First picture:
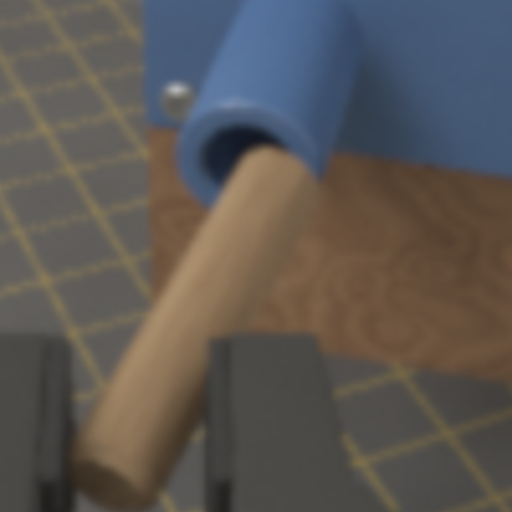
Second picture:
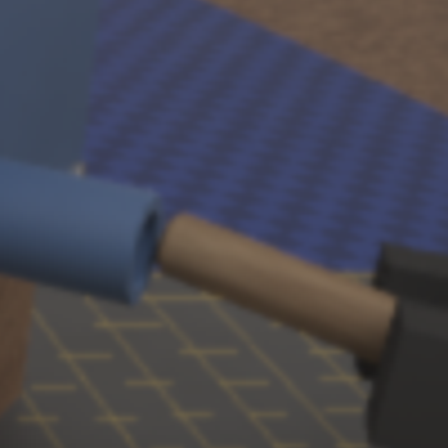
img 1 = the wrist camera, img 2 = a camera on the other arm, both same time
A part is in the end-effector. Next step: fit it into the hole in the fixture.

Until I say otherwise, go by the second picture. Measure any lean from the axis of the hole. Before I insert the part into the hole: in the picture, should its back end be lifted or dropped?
Lifted
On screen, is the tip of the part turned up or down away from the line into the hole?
up
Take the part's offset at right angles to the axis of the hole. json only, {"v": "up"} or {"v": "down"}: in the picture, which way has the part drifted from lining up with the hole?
{"v": "up"}
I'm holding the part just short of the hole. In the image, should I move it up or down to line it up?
down
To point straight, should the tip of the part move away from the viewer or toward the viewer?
toward
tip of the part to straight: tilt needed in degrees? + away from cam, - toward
-6°
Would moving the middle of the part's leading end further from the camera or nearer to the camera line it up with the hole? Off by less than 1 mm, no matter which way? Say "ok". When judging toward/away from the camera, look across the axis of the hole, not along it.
Nearer
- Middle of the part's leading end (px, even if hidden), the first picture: x=282, y=177
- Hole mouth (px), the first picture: x=247, y=166
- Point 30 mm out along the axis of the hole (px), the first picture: x=175, y=343
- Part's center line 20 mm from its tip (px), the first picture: x=211, y=302
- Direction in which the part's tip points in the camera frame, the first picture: [0.40, -0.65, 0.65]
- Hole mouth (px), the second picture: x=146, y=250
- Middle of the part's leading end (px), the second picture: x=167, y=240
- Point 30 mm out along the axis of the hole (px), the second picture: x=354, y=300
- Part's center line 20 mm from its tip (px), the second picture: x=294, y=293
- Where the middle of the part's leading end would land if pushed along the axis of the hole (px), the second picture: x=155, y=238
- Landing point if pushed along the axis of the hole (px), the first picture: x=285, y=168
